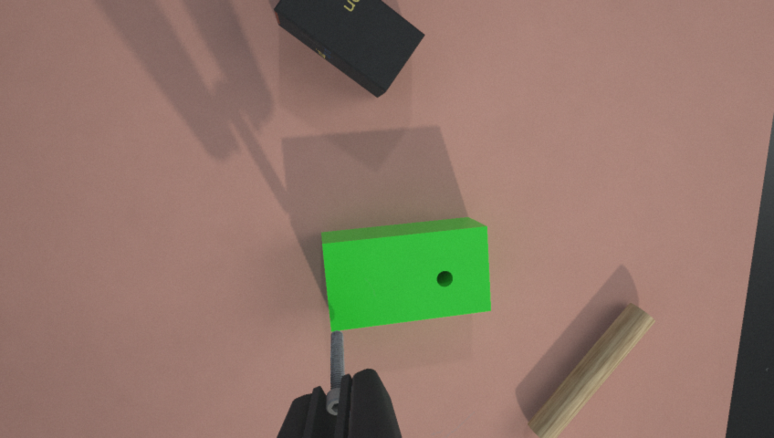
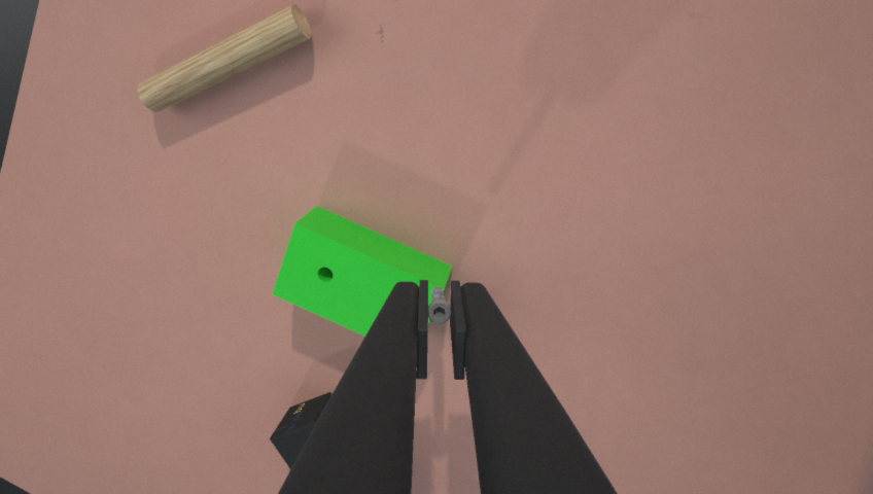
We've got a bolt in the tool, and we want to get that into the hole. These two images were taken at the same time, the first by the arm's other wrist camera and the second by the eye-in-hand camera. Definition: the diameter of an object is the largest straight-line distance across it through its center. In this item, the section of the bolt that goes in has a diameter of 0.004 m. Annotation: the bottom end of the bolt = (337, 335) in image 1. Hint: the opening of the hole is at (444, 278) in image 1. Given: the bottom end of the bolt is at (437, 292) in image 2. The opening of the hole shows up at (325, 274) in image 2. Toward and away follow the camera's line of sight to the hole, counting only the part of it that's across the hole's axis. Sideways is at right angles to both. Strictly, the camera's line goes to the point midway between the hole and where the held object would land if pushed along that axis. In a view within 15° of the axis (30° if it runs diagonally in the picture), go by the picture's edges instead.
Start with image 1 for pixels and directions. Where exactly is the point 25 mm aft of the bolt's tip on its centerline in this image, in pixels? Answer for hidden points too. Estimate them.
(338, 397)

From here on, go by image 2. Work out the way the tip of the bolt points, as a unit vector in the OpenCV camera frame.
[-0.01, -0.10, 0.99]

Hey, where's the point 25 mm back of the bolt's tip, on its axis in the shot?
(439, 310)

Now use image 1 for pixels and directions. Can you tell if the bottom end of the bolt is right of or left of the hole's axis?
left

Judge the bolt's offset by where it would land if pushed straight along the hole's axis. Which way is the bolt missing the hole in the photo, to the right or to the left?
It's missing it to the left.

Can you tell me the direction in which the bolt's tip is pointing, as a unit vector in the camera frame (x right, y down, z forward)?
[-0.10, -0.44, 0.89]

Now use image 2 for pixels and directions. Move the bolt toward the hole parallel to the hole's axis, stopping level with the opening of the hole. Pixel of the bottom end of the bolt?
(439, 287)

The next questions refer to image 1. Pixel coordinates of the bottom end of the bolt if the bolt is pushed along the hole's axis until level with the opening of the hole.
(336, 330)

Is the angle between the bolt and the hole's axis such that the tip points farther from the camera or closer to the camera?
closer

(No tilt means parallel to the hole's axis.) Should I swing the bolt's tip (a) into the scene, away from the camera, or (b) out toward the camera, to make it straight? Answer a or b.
a

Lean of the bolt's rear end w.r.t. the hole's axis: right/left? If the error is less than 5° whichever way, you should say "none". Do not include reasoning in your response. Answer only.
left

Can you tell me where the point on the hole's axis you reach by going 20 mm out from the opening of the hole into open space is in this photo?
(463, 298)

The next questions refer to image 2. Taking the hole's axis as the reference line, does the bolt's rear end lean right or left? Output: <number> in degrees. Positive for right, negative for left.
1
